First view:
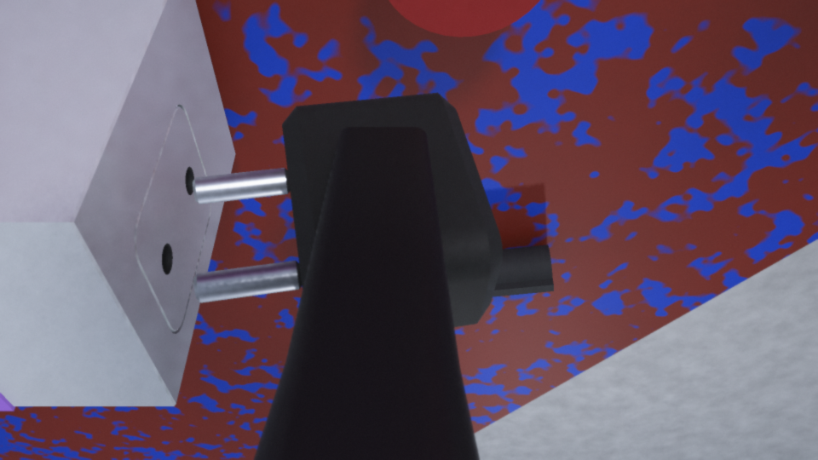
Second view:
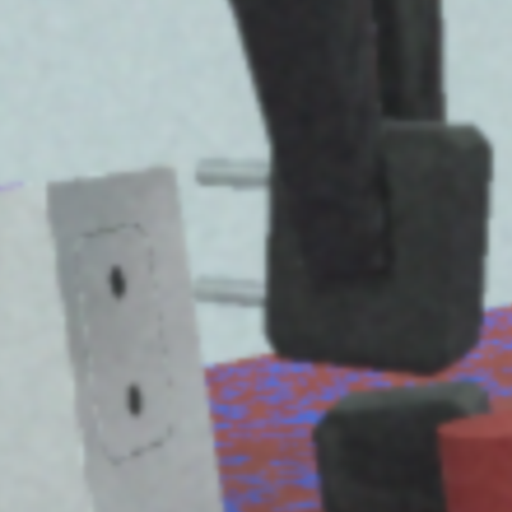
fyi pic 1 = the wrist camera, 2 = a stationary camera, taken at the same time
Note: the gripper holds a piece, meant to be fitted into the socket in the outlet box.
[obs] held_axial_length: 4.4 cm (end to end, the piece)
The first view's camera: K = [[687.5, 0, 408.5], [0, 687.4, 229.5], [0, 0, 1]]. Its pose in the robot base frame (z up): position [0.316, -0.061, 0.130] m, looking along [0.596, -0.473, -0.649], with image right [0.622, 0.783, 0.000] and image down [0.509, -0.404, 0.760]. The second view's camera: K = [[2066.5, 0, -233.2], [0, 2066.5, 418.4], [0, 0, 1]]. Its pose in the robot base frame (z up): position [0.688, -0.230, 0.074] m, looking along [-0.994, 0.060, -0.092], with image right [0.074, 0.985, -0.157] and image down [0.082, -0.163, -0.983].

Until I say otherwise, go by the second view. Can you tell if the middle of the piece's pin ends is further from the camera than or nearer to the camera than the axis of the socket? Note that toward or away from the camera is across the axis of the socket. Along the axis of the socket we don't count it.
Further

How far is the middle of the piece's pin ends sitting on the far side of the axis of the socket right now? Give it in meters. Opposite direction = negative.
0.012

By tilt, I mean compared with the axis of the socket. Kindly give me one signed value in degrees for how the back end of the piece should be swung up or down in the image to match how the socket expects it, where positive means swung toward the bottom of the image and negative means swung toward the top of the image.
-11.5°

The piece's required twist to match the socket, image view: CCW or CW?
CW

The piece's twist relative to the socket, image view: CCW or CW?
CCW

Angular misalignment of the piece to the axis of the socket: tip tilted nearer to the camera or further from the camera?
Further

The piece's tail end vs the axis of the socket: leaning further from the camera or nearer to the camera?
Nearer

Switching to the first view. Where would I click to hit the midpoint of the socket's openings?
[179, 218]

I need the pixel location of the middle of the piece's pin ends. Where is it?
[195, 237]

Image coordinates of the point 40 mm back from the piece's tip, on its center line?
[447, 206]

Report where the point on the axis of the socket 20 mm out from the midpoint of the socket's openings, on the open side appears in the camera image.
[288, 218]

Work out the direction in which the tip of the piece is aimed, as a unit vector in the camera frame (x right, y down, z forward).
[-0.98, 0.13, -0.16]

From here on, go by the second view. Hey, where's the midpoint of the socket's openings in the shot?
[126, 341]

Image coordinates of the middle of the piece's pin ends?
[197, 230]

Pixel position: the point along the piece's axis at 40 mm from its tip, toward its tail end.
[445, 249]

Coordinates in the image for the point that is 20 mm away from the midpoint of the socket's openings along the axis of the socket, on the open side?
[245, 328]

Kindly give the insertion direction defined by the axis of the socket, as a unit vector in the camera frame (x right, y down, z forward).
[-0.82, 0.08, 0.57]

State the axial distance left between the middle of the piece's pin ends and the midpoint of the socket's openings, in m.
0.009 m

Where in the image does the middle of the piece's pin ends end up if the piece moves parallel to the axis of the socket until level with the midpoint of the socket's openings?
[145, 237]

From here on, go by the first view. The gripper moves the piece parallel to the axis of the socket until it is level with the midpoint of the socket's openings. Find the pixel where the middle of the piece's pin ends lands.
[135, 237]

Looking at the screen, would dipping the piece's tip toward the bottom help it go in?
No

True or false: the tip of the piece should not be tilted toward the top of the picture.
False
